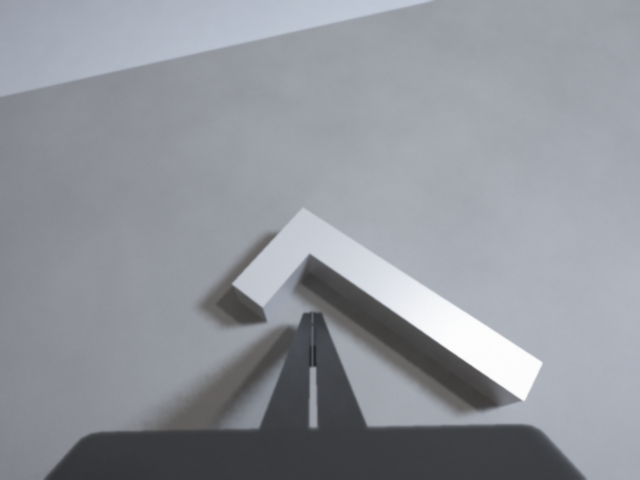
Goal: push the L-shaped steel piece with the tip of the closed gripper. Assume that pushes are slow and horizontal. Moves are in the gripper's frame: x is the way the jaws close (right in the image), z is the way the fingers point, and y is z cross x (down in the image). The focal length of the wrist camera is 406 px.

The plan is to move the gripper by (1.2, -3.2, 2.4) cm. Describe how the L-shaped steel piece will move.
It slides, and turns clockwise by about 20° (seen from above).

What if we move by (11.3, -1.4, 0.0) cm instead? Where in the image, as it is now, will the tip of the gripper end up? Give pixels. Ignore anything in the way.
(584, 284)

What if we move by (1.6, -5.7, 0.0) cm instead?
(351, 181)

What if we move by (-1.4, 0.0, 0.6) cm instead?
(279, 316)

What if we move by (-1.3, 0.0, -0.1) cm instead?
(282, 320)
